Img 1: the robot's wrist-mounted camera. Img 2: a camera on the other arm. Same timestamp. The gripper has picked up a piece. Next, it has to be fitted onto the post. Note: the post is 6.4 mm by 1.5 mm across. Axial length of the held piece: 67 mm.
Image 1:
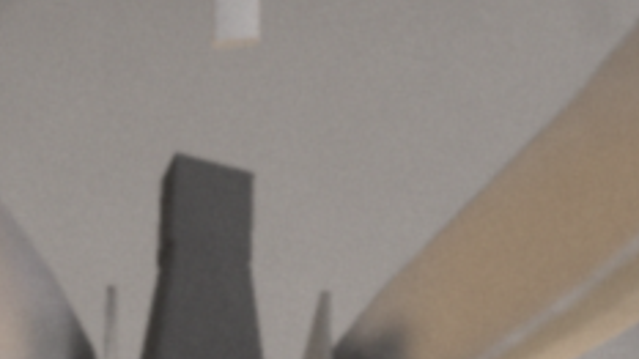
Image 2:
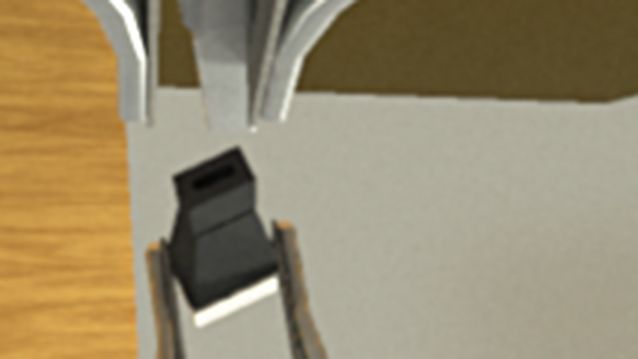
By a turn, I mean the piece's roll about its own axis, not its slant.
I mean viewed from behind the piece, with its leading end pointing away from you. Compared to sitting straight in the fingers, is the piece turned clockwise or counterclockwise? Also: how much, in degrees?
17° clockwise

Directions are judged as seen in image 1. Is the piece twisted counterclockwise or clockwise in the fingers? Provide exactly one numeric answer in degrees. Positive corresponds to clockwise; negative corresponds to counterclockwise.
17
